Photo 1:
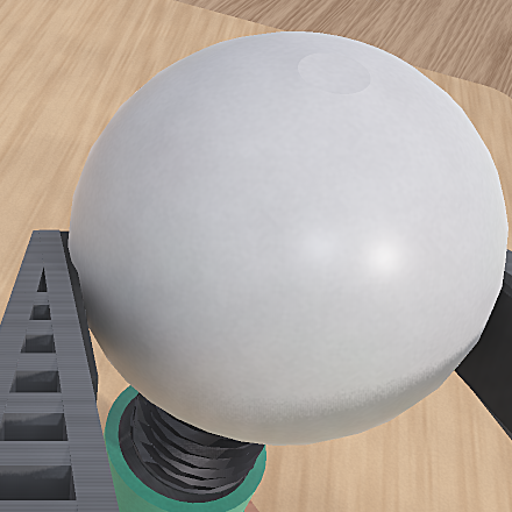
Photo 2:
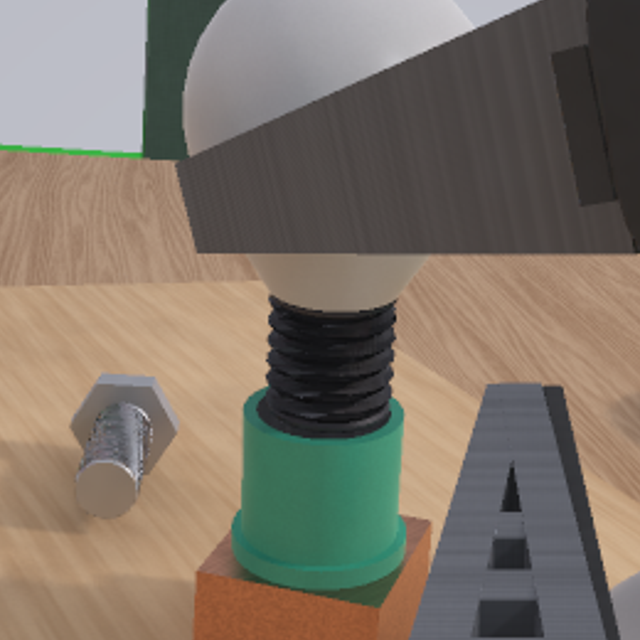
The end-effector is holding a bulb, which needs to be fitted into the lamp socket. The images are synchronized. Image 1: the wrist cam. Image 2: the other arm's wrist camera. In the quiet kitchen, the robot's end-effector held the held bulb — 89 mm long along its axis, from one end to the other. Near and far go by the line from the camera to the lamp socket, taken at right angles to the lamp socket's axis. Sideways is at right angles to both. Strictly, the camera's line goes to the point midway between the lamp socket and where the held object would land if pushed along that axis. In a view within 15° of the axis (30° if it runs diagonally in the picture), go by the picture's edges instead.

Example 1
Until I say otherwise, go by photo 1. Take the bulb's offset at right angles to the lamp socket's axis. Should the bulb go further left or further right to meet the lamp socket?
left
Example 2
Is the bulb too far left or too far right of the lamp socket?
right
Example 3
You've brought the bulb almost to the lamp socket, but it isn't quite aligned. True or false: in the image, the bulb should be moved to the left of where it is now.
True
